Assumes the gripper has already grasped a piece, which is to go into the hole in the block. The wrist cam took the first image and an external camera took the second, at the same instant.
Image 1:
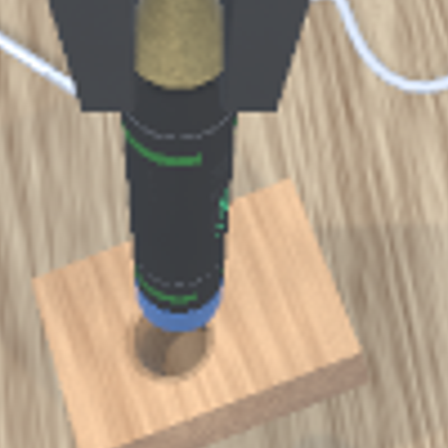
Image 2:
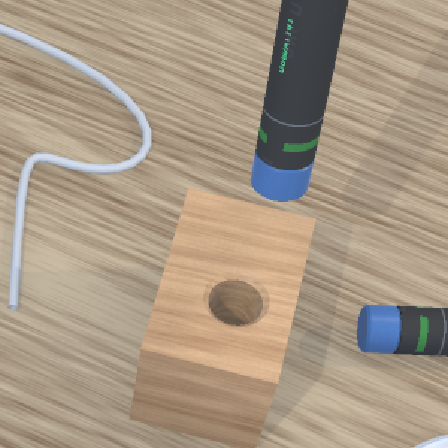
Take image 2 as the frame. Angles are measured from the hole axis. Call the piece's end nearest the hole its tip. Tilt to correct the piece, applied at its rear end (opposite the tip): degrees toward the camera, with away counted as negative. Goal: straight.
12.2°

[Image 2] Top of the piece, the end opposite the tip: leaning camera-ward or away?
Away

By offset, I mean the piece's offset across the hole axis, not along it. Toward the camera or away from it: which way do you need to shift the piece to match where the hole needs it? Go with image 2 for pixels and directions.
Toward

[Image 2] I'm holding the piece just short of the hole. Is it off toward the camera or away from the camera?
It's off away from the camera.

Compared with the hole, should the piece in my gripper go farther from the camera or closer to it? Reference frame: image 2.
It should go closer to the camera.

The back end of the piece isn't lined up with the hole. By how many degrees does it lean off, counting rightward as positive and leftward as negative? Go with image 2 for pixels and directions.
-3.4°

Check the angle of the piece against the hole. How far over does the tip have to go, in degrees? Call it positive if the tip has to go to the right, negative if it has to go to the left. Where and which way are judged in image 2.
-3.4°

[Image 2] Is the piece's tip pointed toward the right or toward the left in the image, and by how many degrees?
Toward the right, 3.4°

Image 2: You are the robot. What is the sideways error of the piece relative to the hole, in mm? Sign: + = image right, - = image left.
+3.5 mm
